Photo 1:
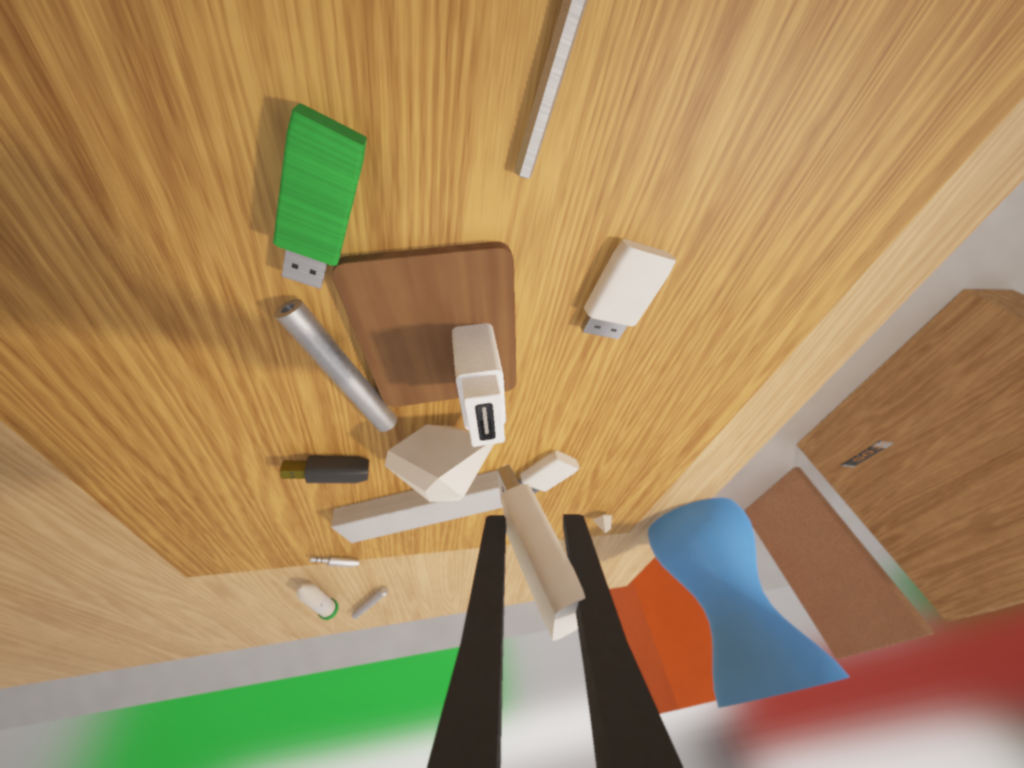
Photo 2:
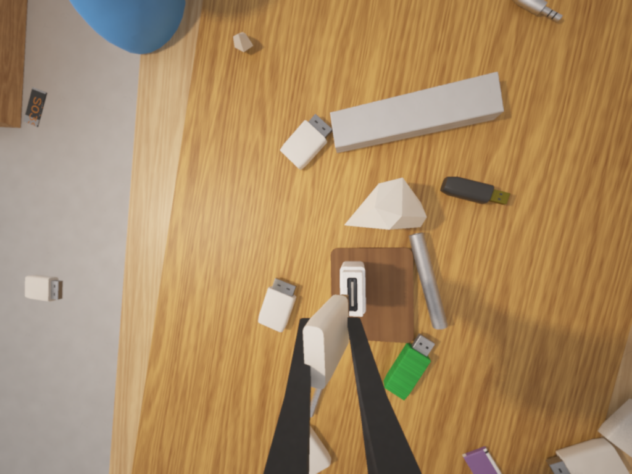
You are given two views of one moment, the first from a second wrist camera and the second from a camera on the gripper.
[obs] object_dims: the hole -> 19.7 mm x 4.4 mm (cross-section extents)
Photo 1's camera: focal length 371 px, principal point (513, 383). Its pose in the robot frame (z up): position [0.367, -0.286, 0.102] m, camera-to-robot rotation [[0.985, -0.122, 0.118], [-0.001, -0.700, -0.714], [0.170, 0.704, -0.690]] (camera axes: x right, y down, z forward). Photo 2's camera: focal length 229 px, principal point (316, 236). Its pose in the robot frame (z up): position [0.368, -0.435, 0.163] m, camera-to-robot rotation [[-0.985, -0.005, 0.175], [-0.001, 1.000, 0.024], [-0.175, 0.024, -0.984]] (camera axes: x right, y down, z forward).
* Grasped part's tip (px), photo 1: (504, 484)
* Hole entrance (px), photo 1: (485, 422)
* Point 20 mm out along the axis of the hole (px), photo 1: (492, 469)
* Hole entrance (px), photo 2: (352, 294)
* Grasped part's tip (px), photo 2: (345, 312)
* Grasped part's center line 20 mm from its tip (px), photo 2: (333, 330)
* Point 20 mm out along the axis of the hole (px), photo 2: (351, 304)
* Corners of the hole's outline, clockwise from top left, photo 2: (348, 279), (355, 279), (356, 309), (349, 309)
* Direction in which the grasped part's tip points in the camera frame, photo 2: [0.39, -0.10, 0.92]
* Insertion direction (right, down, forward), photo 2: [0.17, -0.02, 0.98]
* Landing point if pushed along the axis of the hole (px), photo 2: (347, 297)
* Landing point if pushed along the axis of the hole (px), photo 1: (493, 418)

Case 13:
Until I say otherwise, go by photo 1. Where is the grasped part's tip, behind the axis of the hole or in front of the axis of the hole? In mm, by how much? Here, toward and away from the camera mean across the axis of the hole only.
1.9 mm in front

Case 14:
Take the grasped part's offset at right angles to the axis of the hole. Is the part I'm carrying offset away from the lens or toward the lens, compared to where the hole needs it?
It's offset toward the lens.

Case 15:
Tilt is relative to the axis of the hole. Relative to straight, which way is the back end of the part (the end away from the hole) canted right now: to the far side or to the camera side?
Camera side

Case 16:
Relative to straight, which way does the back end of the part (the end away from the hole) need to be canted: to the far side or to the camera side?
Far side

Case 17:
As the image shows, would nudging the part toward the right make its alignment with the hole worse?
Yes

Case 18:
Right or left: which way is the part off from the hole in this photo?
It's off to the right.

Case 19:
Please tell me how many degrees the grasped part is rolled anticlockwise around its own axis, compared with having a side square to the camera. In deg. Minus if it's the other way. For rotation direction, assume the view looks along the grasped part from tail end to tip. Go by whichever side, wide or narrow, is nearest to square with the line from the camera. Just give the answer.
-11

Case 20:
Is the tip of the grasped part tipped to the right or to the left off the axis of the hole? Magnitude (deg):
13 deg left

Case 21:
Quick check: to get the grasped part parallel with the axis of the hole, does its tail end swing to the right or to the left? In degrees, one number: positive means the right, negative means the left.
-13

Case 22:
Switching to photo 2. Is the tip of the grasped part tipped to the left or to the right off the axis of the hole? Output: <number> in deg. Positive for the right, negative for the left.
12

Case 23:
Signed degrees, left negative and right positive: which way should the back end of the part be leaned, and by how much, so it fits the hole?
+12°
